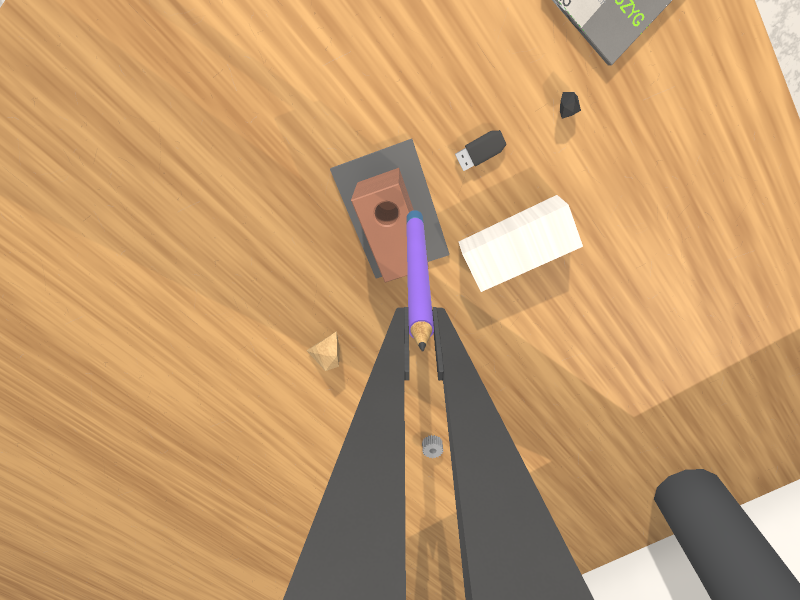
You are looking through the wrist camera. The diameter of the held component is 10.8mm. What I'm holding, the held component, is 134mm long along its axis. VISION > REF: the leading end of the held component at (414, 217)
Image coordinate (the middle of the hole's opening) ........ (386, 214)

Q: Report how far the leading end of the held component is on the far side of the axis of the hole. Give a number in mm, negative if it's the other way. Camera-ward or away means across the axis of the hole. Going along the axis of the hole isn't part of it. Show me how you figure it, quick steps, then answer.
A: Leading end at (414, 217), hole at (386, 214)
Gap along the axis ≈ 10.4 mm
Pushed straight in, it lands at (414, 212)
Its miss has a component of 1.7 px towards the camera
Scale that way ≈ 1.45 px/mm
Offset = 1.7 / 1.45 = 1.2 mm
Final answer: -1.2
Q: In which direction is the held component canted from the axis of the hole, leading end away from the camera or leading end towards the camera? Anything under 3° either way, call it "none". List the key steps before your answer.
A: If it were straight, the held component would be seen about 18° from end-on
It's seen about 23° from end-on
Its tail end leans 23 - 18 = 5° away from the camera, so its leading end points towards the camera
Final answer: towards
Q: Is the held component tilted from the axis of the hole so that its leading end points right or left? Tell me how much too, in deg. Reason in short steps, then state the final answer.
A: Leading end at (414, 217)
50 mm back along its center line: (416, 253)
If it were straight, that would be at (416, 245)
The difference has a component of 0.0 px right
At about 1.8 px/mm, that's 0.0 / 1.8 = 0.0 mm
Its tail end leans asin(0.0 / 50) = 0° that way
Final answer: 0°
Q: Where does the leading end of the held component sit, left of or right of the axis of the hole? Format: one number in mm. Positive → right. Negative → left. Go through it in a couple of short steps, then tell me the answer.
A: Leading end at (414, 217), hole at (386, 214)
Gap along the axis ≈ 10.4 mm
Pushed straight in, it lands at (414, 212)
Its miss has a component of 27.6 px right
Scale that way ≈ 1.49 px/mm
Offset = 27.6 / 1.49 = 18.5 mm
Final answer: 18.5
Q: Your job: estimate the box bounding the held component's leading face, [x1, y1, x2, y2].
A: [407, 211, 421, 223]
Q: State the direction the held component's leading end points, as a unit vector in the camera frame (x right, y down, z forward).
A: [-0.01, -0.55, 0.84]
